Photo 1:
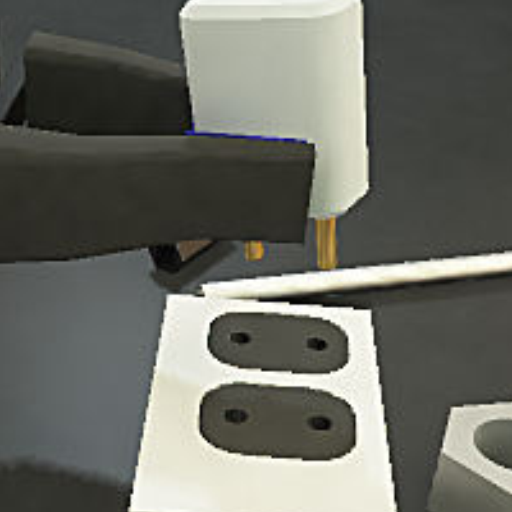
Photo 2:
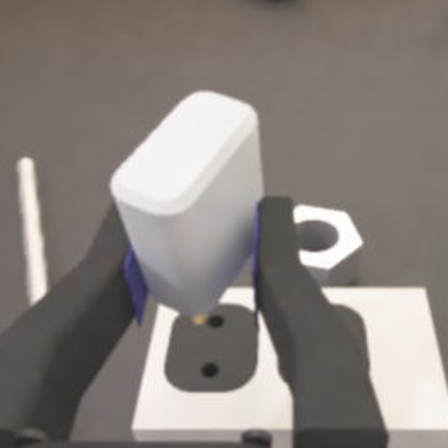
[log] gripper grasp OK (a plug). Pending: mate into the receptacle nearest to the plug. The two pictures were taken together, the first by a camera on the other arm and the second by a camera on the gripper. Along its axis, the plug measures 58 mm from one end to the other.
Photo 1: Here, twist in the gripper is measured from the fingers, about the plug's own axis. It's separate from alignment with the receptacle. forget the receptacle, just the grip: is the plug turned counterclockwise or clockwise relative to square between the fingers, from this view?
clockwise

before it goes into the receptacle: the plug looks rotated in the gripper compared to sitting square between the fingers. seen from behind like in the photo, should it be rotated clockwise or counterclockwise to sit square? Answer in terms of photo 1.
counterclockwise

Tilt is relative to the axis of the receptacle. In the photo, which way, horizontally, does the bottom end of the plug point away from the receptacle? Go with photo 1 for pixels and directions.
Right

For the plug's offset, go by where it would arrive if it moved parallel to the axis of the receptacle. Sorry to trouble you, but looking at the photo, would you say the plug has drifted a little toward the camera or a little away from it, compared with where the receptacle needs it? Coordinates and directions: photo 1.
toward

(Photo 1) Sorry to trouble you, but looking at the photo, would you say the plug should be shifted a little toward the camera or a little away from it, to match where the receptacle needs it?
away

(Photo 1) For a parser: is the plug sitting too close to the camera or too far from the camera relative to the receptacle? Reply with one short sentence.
It is too close to the camera.

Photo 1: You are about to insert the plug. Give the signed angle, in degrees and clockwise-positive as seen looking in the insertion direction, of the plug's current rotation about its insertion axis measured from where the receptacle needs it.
+27°
